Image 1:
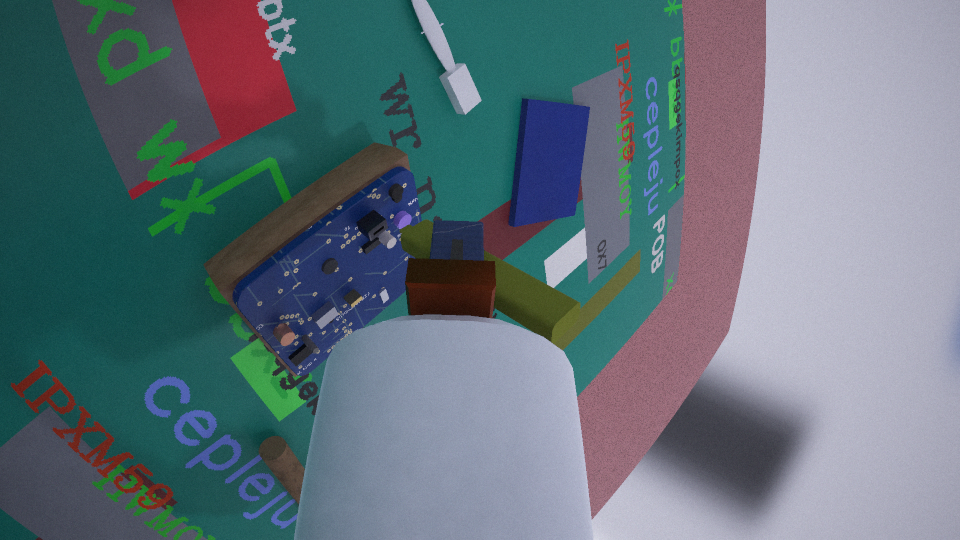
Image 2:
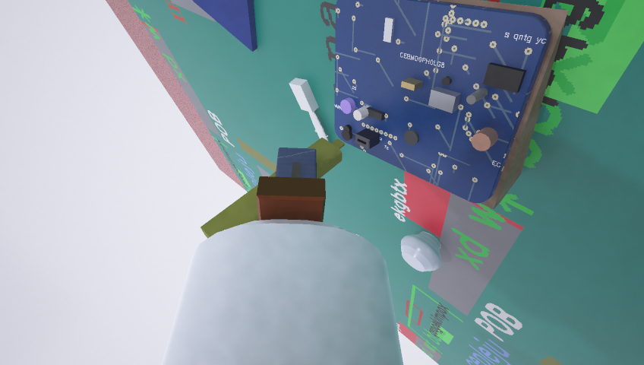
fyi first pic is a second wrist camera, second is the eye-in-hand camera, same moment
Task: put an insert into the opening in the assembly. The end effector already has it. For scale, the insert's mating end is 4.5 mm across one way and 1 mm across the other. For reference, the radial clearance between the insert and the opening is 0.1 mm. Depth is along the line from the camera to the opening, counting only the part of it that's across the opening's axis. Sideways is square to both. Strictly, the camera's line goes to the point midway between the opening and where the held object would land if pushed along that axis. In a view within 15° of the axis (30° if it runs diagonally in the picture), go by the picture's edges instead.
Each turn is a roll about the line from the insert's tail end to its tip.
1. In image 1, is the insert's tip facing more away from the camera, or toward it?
Away
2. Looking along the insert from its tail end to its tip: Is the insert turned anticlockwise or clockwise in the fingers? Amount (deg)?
0°
